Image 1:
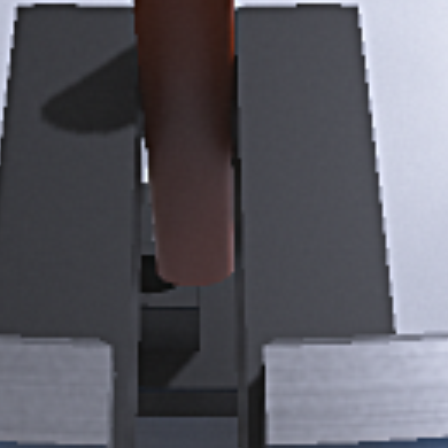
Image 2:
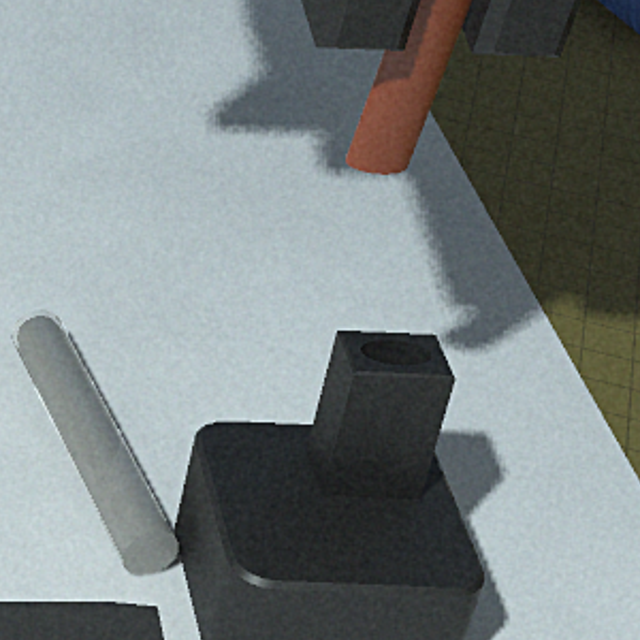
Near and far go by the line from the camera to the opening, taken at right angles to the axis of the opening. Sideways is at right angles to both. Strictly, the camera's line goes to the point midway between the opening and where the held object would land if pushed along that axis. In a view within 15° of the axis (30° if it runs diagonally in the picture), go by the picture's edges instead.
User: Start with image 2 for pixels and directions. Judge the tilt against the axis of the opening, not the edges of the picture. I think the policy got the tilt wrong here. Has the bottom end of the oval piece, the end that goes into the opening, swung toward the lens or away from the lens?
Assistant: away

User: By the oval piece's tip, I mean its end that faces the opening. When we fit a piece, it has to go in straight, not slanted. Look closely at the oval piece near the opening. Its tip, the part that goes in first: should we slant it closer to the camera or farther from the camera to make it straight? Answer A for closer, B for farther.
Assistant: A

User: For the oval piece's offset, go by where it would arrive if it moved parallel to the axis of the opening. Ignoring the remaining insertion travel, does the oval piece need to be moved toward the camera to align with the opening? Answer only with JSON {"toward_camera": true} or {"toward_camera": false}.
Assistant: {"toward_camera": true}

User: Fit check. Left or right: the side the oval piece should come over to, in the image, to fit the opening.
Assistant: Right

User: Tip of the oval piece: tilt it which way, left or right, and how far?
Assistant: 5° to the right

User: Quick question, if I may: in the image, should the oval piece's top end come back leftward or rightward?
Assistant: It should come back 5° leftward.

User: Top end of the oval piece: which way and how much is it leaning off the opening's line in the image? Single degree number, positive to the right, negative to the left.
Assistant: 5°
